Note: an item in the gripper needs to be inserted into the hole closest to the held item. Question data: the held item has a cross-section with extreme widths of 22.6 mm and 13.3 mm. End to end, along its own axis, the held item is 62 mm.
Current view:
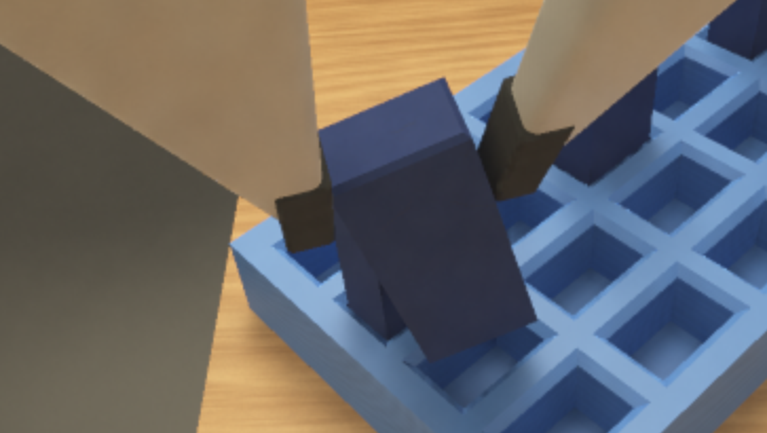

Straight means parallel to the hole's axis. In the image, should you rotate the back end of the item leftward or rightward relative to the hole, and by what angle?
Rightward, 10°

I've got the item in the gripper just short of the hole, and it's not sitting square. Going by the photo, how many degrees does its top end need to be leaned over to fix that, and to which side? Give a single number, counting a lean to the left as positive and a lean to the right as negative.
-10°

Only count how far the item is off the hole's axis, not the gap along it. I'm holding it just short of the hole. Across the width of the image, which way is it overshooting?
To the left.

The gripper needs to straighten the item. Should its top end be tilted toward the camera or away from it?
away

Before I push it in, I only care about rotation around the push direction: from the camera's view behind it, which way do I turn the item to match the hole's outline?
Counterclockwise

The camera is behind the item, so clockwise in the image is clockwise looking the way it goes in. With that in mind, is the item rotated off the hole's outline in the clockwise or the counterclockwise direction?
It's rotated off in the clockwise direction.

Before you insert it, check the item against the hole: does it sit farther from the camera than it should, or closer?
Farther
